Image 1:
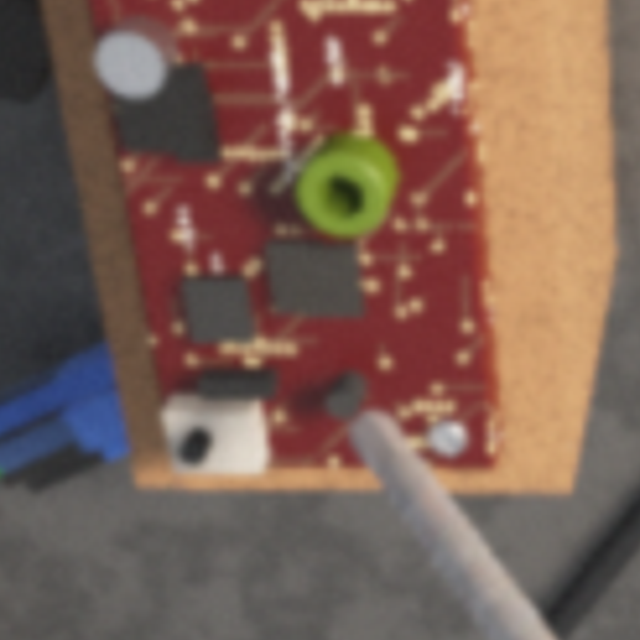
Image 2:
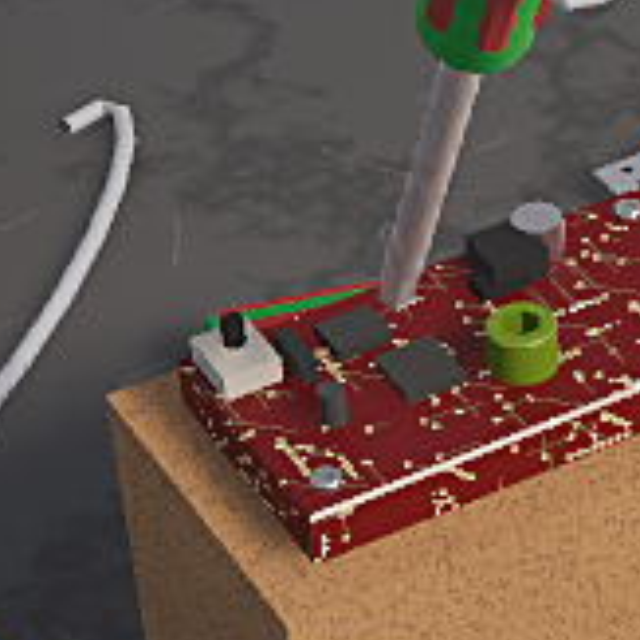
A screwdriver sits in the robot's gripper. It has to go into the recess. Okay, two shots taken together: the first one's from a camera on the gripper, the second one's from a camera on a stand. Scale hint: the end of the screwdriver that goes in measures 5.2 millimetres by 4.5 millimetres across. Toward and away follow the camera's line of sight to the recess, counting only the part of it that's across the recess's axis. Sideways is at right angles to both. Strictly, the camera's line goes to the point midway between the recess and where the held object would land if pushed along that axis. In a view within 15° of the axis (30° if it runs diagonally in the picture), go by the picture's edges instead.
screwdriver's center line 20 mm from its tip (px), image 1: x=434, y=519
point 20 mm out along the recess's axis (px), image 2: x=512, y=210
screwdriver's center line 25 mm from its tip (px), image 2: x=417, y=217
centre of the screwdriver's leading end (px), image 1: x=369, y=428
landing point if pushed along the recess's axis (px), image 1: x=395, y=357
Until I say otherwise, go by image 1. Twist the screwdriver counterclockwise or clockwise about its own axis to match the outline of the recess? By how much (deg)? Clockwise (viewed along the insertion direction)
2 deg clockwise
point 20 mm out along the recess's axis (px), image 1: x=303, y=271
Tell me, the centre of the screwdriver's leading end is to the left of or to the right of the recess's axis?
right
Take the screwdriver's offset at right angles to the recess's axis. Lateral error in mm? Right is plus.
13 mm
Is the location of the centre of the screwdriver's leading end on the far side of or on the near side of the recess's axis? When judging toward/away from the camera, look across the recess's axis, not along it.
far side
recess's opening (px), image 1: x=340, y=197
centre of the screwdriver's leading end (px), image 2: x=394, y=293
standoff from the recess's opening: 17 mm
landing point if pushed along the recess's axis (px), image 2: x=404, y=389
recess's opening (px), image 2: x=520, y=322
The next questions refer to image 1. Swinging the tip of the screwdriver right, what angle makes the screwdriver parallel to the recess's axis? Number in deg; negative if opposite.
29
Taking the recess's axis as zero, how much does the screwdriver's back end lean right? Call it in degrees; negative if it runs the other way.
29
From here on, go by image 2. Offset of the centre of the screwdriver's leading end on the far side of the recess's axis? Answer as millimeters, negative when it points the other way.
-13
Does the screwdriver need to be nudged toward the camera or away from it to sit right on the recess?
Away from it
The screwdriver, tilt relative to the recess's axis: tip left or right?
left
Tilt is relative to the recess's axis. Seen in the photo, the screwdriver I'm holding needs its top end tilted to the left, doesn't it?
Yes
